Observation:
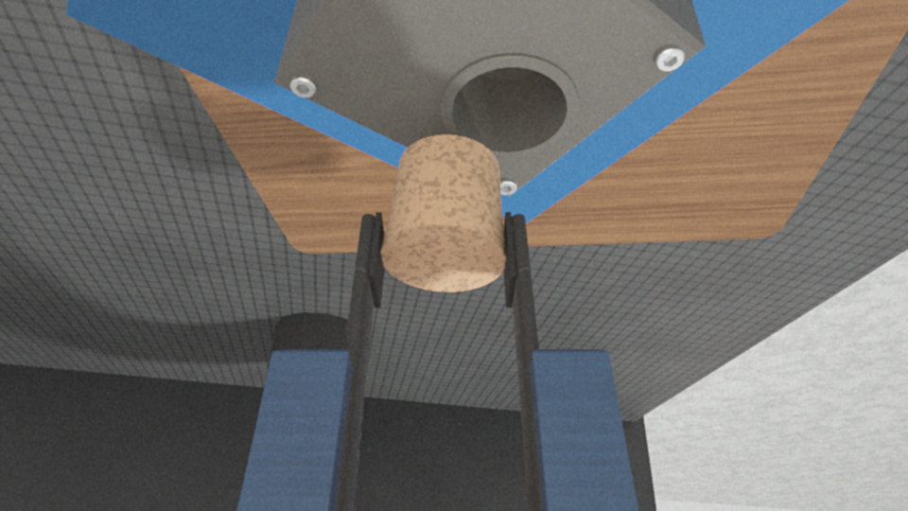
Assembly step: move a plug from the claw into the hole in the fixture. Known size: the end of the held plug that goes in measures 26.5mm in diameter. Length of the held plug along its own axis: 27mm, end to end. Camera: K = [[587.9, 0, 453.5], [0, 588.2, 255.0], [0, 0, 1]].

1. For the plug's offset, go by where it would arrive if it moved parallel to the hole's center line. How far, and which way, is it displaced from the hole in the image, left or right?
14 mm left
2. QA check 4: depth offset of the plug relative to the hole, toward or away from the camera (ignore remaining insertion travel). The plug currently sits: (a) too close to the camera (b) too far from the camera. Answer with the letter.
b
